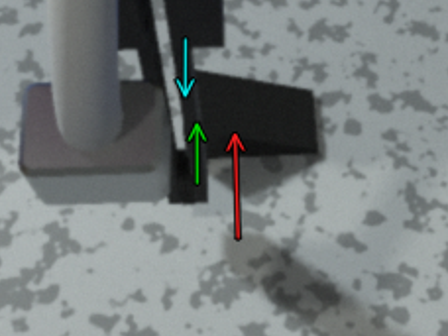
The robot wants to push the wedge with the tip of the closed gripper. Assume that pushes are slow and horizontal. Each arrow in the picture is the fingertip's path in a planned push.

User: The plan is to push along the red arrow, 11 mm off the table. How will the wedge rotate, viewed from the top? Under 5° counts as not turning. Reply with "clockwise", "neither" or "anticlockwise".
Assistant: neither
